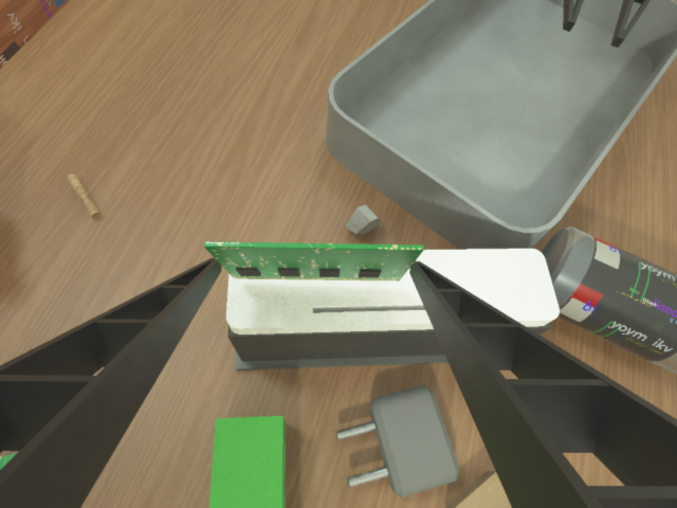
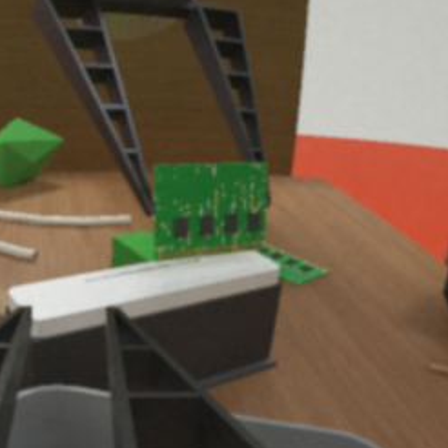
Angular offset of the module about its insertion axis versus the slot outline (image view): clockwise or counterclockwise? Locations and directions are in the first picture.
clockwise

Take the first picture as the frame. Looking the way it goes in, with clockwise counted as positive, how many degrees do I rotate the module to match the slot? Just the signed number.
-3

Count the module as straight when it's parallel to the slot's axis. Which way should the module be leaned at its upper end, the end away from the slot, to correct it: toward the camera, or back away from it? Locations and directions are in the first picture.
Back away from it

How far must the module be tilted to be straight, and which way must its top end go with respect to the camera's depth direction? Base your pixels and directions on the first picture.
11 degrees, top end away from the camera

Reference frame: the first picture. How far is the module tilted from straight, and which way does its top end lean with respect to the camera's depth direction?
11 degrees, top end toward the camera

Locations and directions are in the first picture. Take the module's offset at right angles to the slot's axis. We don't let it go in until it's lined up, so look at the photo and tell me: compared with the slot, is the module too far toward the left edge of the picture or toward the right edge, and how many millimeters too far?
Toward the left edge, 32 mm

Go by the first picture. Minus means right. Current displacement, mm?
32 mm

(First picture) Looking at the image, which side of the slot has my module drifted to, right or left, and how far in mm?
Left, 32 mm
